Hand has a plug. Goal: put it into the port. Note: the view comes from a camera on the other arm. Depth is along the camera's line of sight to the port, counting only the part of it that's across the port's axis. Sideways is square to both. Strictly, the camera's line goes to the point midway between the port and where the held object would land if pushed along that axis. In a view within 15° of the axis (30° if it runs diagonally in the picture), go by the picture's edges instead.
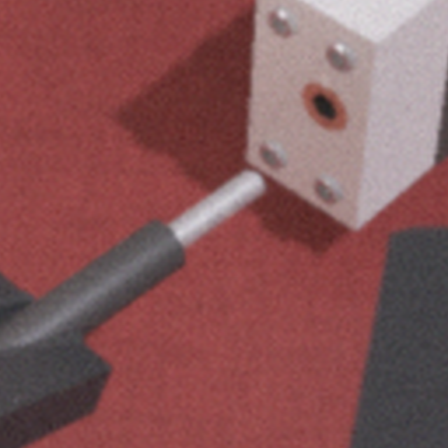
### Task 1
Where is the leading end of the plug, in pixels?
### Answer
[256, 180]

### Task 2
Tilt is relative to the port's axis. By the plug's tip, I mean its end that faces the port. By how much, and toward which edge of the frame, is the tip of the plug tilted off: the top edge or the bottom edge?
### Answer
3° toward the bottom edge

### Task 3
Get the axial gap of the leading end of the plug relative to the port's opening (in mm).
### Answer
15.1 mm

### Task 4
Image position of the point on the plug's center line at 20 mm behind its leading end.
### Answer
[155, 251]

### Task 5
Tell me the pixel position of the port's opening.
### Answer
[324, 106]

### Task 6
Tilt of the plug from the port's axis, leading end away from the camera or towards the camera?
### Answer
Towards

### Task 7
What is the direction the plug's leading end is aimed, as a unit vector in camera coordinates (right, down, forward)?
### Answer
[0.75, -0.46, 0.47]

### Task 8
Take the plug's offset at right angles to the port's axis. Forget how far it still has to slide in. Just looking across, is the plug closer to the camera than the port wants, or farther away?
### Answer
farther away

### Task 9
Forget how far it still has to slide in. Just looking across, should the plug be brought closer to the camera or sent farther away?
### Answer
closer
